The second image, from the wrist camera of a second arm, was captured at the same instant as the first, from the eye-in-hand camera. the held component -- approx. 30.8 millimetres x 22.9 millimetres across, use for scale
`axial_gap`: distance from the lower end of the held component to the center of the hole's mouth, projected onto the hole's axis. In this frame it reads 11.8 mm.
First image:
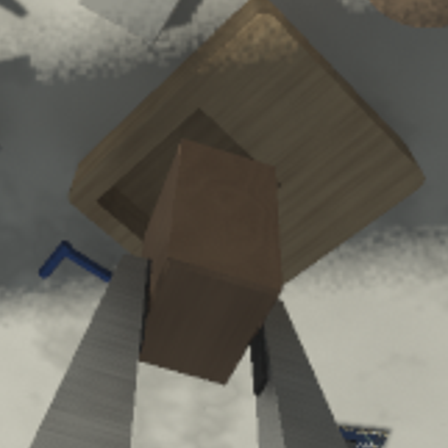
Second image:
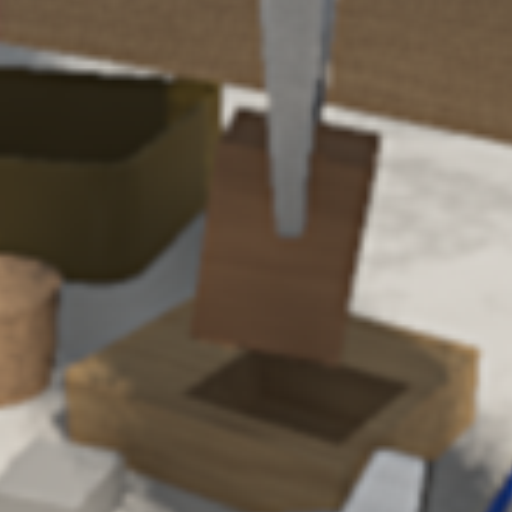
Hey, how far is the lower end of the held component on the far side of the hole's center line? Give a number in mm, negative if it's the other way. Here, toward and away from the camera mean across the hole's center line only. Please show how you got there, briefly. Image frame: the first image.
The first image: leading end at (207, 199), hole at (186, 193)
The second image: leading end at (269, 330), hole at (297, 389)
Let g be the gap along the axis, d the offset away from the first image's camera, and s the offset to the right in the first image
s ≈ 5.2 mm
In the first image it looks 1.3 mm out along the axis: 0.48 g + 0.88 d - 0.02 s = 1.3
In the second image it looks 12.3 mm out along the axis: 0.88 g + 0.11 d + 0.46 s = 12.3
Solving: g = 11.9 mm, d = -4.9 mm
Answer: -4.9
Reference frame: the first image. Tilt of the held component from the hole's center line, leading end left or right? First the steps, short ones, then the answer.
Leading end at (207, 199)
30 mm back along its center line: (201, 282)
If it were straight, that would be at (208, 267)
The difference has a component of 6.2 px left
At about 4.72 px/mm, that's 6.2 / 4.72 = 1.3 mm
Its rear end leans asin(1.3 / 30) = 2° that way, so its leading end points right
Answer: Right
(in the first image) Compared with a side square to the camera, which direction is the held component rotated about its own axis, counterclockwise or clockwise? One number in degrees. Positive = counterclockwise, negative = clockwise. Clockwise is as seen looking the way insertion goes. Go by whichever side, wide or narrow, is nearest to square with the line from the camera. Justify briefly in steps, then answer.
Across its leading end, its midline runs from (166, 187) to (247, 211)
Square to the camera, that would run from (164, 196) to (250, 202)
So it's rolled about 16° clockwise
Answer: -16
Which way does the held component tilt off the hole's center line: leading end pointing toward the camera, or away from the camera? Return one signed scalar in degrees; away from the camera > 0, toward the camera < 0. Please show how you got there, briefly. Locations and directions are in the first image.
If it were straight, the held component would be seen about 29° from end-on
It's seen about 37° from end-on
Its rear end leans 37 - 29 = 8° away from the camera, so its leading end points toward the camera
Answer: -8
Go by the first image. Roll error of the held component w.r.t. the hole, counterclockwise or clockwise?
Counterclockwise
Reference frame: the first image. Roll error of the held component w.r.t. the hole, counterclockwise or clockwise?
Counterclockwise
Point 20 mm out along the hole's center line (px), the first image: (185, 232)
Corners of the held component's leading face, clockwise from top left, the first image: (185, 140), (270, 166), (226, 252), (149, 229)
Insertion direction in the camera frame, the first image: [0.09, -0.51, 0.86]
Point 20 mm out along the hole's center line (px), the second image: (298, 303)
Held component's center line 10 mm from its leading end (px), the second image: (277, 287)
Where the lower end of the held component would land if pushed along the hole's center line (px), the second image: (269, 380)
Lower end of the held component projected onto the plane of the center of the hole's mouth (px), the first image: (206, 177)
